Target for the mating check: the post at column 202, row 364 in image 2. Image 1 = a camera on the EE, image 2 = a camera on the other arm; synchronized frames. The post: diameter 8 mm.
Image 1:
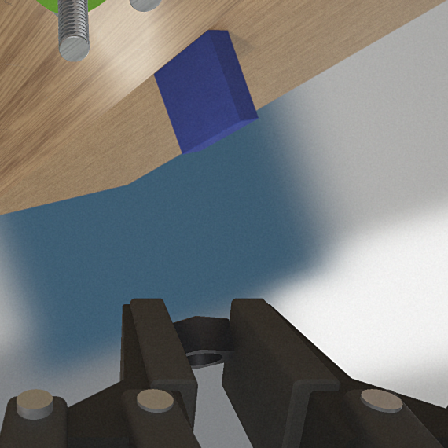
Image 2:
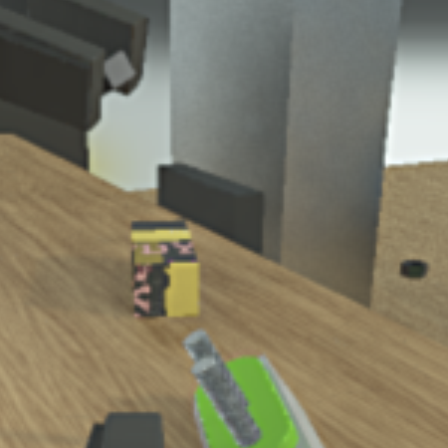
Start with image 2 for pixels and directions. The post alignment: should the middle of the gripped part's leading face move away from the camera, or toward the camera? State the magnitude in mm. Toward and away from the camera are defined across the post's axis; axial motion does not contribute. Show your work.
Image 2: leading end at x=114, y=88, post at x=202, y=364
Image 1: leading end at x=194, y=327, post at x=74, y=49
Let g be the gap along the axis, d the offset away from image 2's camera, and s the offset to the right in image 2
s ≈ 18.3 mm
In image 2 it looks 72.6 mm out along the axis: 0.92 g + 0.39 d - 0.02 s = 72.6
In image 1 it looks 51.0 mm out along the axis: 0.66 g - 0.51 d + 0.56 s = 51.0
Solving: g = 73.1 mm, d = 14.7 mm
So: 14.7 mm toward
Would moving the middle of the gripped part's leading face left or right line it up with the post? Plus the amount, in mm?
18.3 mm left
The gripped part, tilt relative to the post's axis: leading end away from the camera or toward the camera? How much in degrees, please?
2° toward
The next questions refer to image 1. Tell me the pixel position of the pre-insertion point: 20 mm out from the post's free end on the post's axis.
x=75, y=112
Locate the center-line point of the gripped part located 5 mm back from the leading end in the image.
x=198, y=351
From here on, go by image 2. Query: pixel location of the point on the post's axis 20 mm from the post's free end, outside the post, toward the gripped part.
x=166, y=307
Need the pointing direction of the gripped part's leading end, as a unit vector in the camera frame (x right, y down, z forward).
[0.50, 0.78, 0.39]
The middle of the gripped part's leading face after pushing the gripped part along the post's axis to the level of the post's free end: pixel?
x=247, y=314
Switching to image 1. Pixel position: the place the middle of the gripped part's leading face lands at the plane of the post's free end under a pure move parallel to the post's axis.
x=162, y=60
